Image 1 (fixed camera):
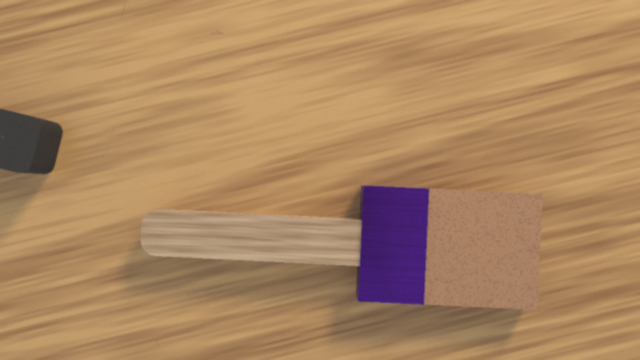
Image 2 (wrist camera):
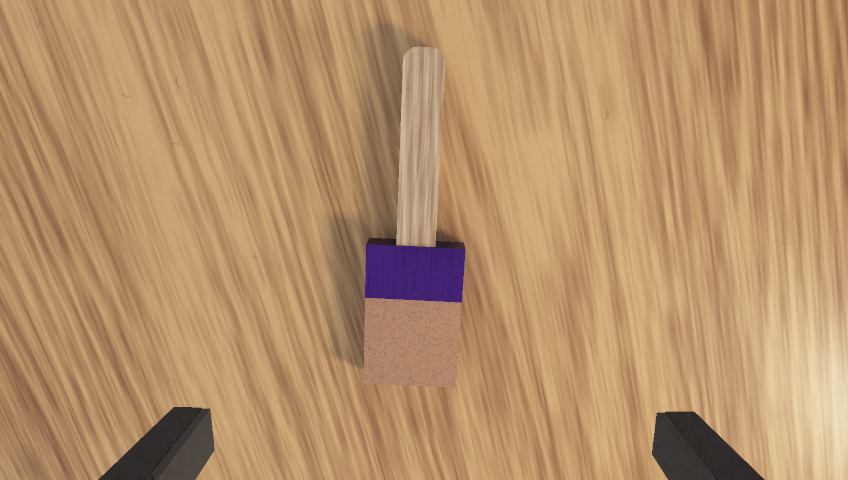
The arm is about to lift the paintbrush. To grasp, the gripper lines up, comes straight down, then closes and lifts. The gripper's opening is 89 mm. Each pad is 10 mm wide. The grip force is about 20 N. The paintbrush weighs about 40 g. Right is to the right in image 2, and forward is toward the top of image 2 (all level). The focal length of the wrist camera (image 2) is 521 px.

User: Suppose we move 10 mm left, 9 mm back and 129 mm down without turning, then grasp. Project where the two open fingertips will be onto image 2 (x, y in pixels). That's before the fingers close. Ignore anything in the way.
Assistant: [311, 277] and [510, 278]

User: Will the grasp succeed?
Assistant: No.

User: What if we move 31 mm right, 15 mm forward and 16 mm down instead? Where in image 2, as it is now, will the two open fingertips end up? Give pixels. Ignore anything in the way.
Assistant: [371, 330] and [768, 332]
